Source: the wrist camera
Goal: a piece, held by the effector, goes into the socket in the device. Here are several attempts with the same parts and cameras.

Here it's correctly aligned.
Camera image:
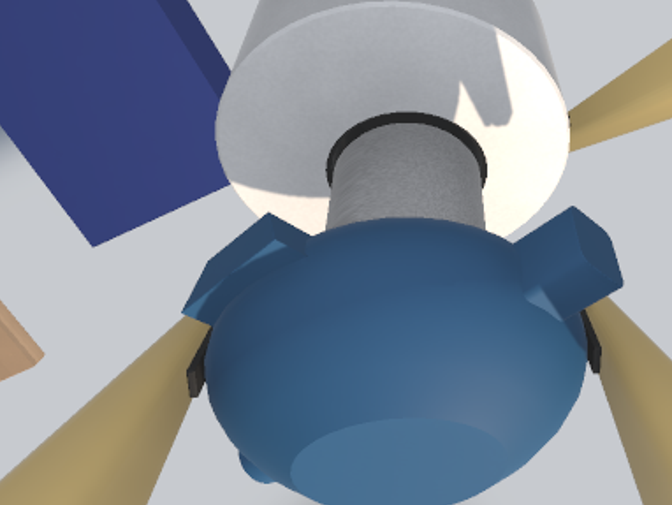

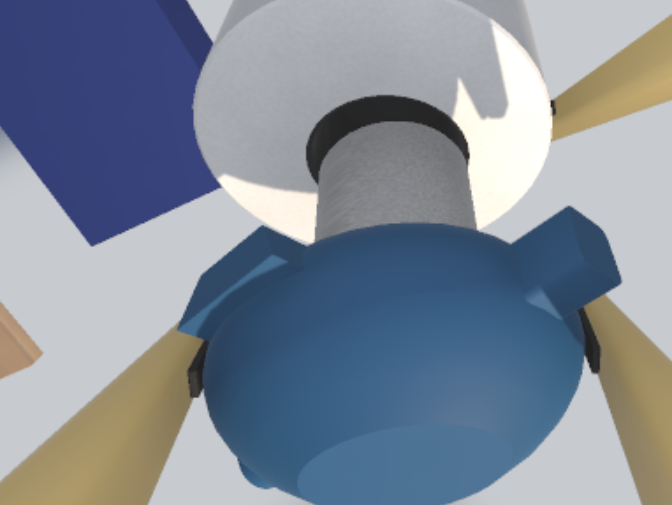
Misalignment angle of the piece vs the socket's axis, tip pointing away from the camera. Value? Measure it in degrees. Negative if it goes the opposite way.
-1.7
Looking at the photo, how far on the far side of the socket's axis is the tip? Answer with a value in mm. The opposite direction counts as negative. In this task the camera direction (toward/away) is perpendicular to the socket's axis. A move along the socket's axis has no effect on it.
+2

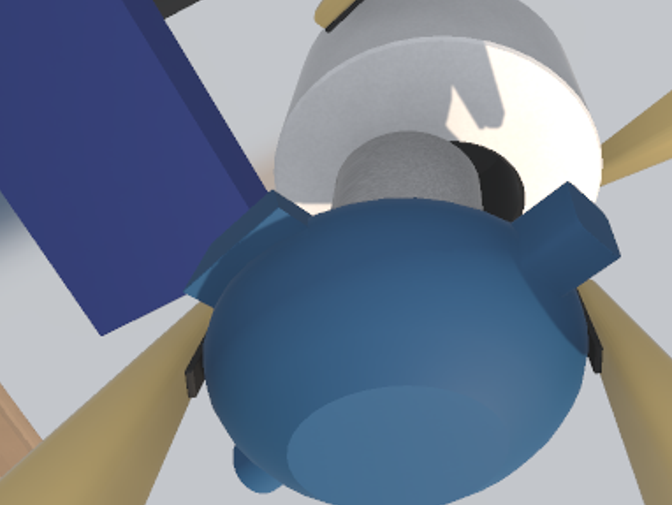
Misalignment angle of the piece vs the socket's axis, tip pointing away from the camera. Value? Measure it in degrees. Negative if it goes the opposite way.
0.0
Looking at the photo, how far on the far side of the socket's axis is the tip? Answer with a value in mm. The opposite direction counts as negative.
-6

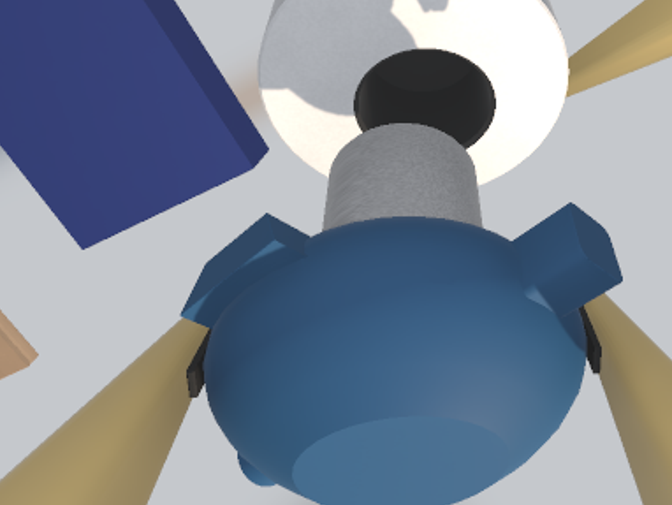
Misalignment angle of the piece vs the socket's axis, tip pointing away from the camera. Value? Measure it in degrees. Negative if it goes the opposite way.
+0.2
